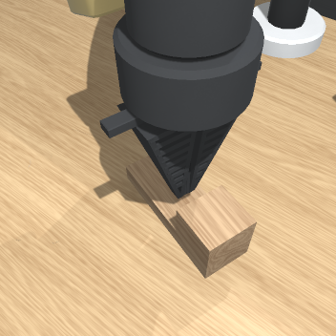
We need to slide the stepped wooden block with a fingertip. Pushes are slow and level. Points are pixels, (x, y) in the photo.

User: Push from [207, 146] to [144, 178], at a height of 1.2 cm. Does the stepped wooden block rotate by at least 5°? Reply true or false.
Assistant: true
